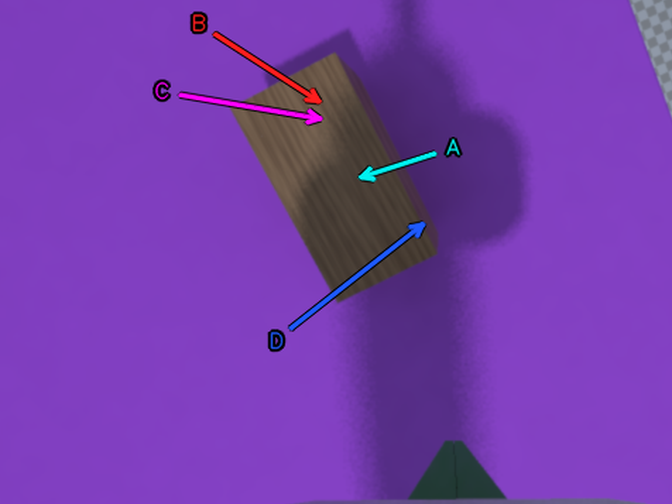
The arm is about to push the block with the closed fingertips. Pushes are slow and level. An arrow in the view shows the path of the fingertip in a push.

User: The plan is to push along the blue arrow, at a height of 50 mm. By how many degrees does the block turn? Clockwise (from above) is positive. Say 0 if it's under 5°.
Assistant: -49
